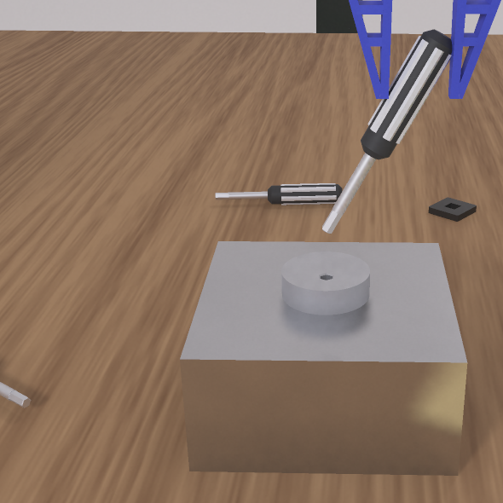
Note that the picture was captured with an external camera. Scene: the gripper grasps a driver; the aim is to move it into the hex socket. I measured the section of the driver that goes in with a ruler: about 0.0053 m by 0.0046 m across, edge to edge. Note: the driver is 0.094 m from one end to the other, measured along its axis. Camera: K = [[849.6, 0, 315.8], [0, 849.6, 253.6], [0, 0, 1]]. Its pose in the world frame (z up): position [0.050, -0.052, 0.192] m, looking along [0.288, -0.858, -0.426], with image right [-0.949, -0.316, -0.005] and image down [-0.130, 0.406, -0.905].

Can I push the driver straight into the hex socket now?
No. Swing the driver's rear end 29 degrees to the left and 2 degrees nearer to the camera, pivoting on its tip. Move the driver 1.2 mm further from the camera. Then guide it straight in.
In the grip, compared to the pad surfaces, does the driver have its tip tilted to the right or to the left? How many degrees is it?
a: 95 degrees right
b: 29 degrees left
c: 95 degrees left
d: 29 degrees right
b
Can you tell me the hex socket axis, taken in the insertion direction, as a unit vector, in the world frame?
[0.00, 0.00, -1.00]
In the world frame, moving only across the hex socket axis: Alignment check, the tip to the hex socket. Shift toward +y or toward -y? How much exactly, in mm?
-y, 1.2 mm
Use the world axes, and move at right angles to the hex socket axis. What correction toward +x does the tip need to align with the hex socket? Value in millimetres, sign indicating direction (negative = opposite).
0.4
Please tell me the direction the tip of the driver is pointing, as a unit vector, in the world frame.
[0.45, 0.18, -0.88]
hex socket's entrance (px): [326, 276]
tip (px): [326, 230]
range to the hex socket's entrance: 37.7 cm
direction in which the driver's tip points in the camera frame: [-0.48, 0.81, 0.35]
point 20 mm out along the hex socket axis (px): [326, 235]
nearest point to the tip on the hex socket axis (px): [326, 229]
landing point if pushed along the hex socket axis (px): [326, 277]
